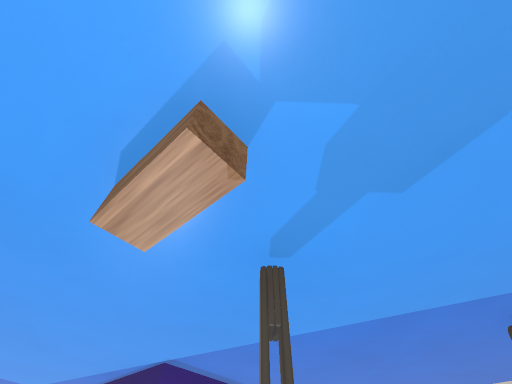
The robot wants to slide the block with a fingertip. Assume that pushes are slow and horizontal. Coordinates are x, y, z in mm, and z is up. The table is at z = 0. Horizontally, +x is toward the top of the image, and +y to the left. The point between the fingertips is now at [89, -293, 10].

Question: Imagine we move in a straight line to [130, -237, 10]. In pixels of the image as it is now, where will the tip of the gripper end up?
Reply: [132, 213]

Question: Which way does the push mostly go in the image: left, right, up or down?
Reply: left

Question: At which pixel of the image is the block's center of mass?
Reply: [169, 183]

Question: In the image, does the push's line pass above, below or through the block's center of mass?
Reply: Below it

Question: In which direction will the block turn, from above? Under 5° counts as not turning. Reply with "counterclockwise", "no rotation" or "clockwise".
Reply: clockwise
